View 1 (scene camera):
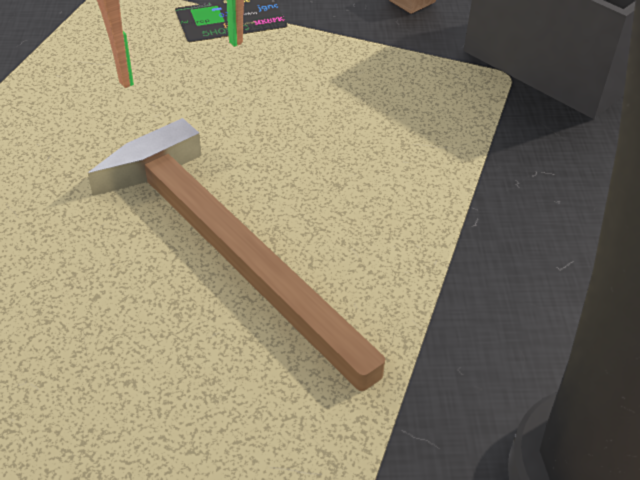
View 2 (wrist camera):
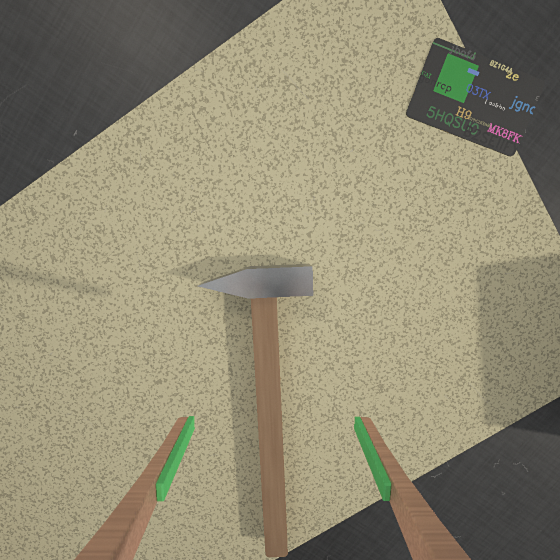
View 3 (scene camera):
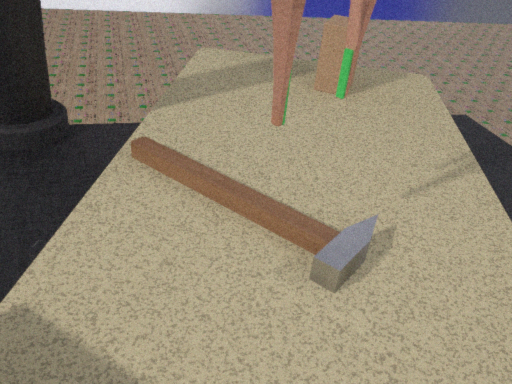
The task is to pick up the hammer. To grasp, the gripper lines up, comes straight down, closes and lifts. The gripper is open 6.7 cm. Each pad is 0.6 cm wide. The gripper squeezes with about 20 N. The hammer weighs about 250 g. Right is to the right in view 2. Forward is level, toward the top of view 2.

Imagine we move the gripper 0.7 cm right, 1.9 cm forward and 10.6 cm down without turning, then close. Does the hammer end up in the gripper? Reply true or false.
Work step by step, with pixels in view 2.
Open fingertips: [240, 312] and [327, 313]
Their height above the table: 0.3 cm
Way in: clear.
The fingers overlap it by 1.2 cm from their tips.
Width at the pads: 1.9 cm
Once gripped, the pads press on it about 5° from head-on.
Weight: about 250 g
Center of mass: [267, 305], 0.8 cm horizontally from the middle of where it's gripped
The pads can hold that.
Answer: true
